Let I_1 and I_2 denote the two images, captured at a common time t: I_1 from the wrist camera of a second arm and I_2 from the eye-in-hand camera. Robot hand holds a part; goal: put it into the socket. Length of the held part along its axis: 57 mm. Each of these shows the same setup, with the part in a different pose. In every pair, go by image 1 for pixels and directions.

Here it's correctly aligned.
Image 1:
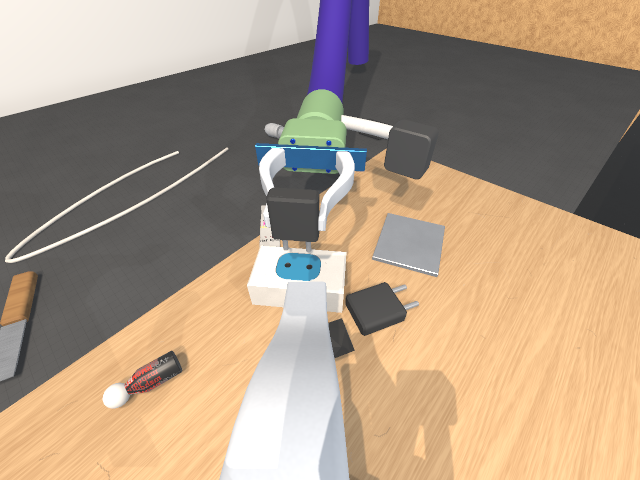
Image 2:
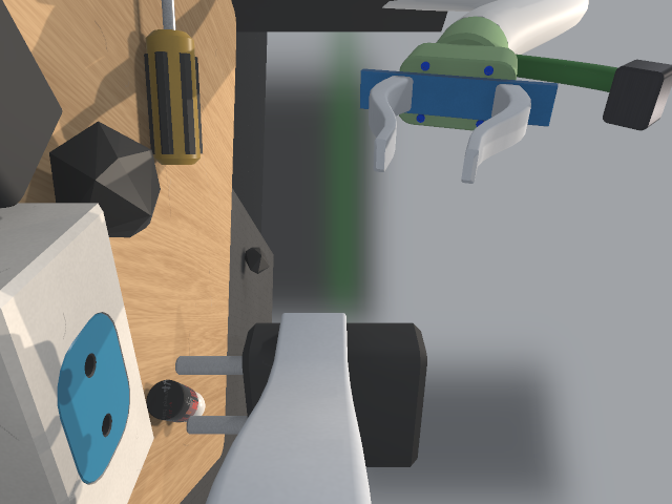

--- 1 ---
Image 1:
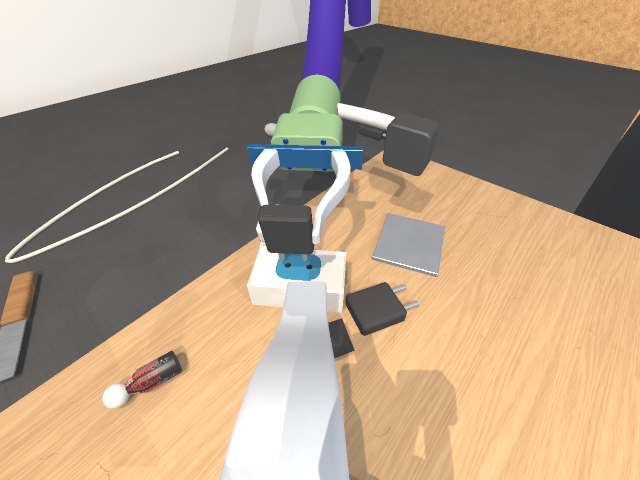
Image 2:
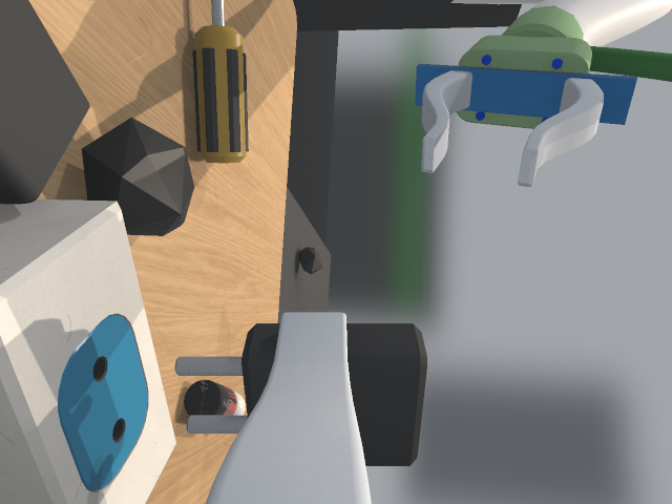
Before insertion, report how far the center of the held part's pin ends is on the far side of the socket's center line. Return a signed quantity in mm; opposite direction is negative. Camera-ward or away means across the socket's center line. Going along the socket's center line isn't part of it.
-4.9

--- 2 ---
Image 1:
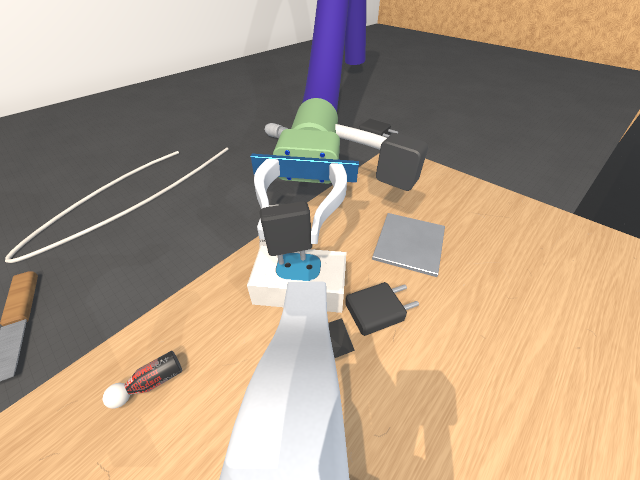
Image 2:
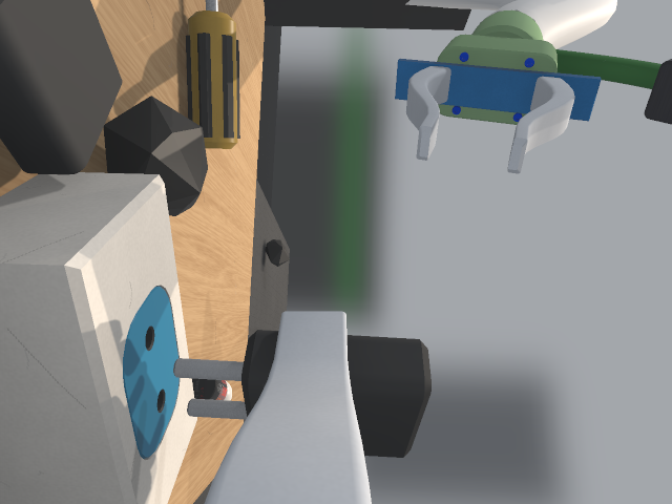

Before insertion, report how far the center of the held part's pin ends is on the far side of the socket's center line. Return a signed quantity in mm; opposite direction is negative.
1.3

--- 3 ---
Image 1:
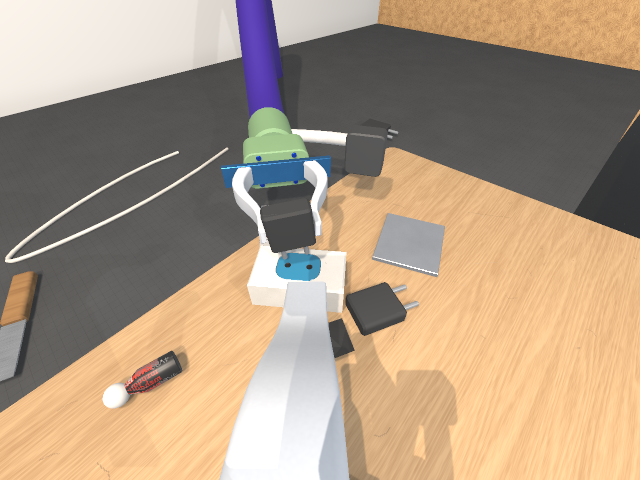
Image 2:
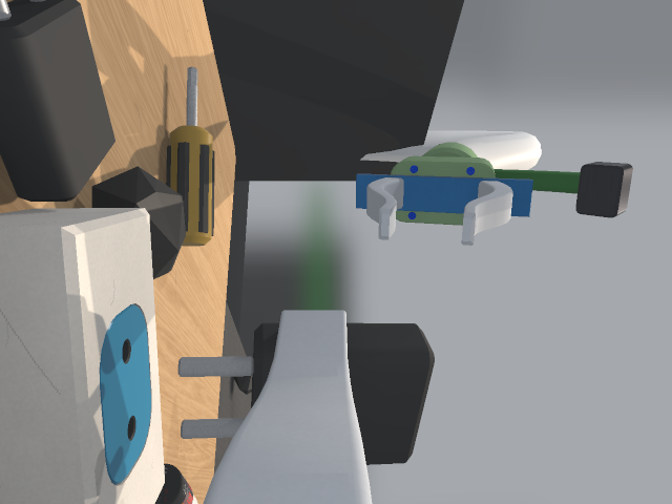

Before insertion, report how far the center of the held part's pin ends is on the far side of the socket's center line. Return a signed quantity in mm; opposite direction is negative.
2.0

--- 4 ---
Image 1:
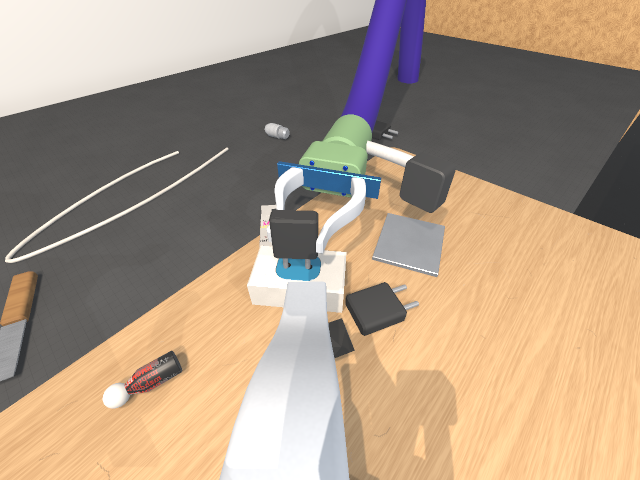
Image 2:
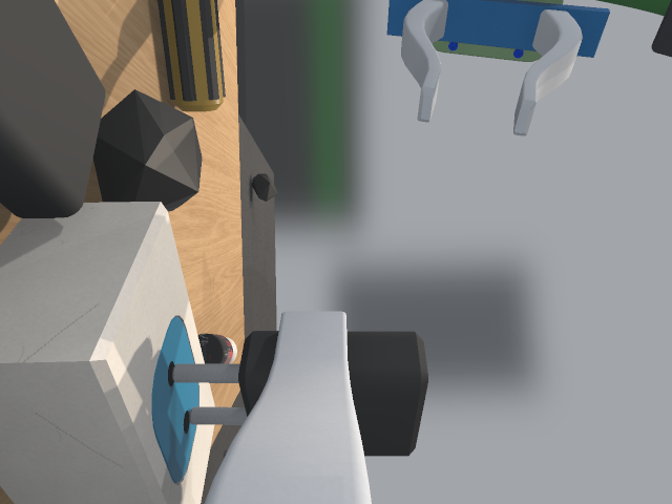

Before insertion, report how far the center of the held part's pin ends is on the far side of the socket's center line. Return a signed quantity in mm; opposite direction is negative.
-1.6

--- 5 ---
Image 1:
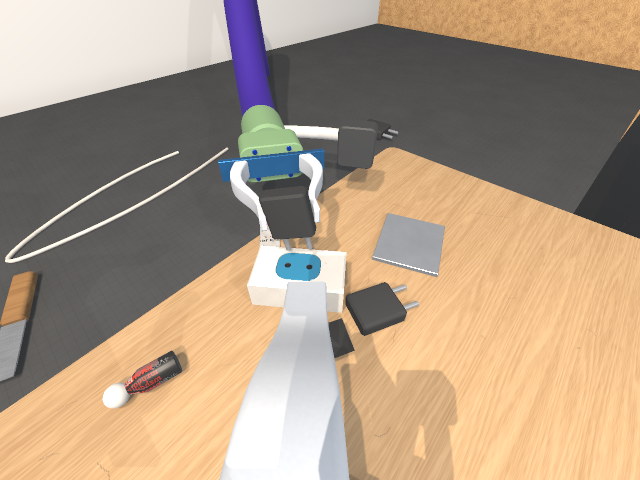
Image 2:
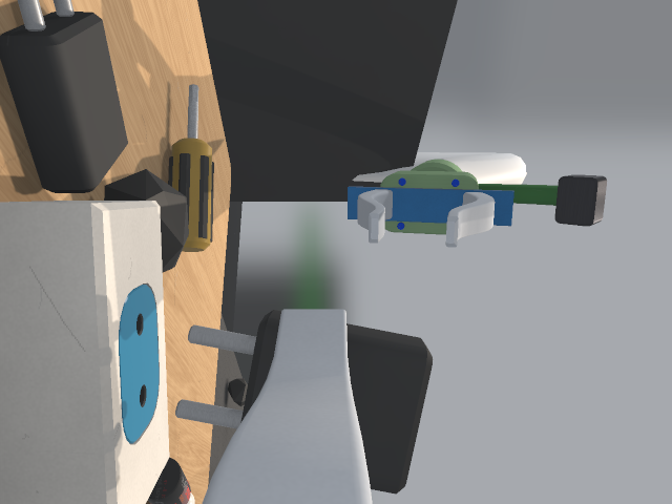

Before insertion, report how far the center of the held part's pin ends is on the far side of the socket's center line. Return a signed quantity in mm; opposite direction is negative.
8.6
